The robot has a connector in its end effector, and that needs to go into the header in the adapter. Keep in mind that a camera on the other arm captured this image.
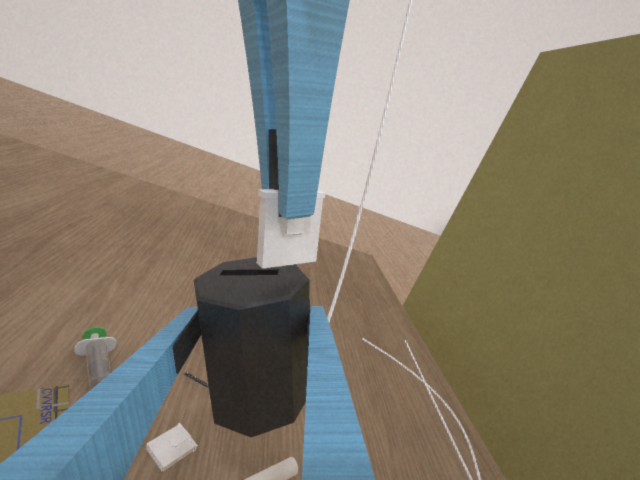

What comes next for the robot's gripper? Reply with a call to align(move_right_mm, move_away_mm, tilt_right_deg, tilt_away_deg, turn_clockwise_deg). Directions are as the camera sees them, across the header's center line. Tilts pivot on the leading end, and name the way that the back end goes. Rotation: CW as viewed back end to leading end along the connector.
align(-15.5, 7.1, -7, -1, 32)
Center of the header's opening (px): [249, 272]
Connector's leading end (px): [287, 262]
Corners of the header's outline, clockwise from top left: [222, 269], [279, 269], [277, 275], [219, 275]
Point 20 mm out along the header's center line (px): [246, 226]
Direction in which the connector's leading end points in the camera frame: [-0.11, 0.95, 0.29]
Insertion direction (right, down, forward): [0.00, 0.94, 0.33]
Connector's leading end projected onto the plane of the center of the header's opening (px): [287, 276]
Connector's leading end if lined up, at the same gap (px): [248, 258]
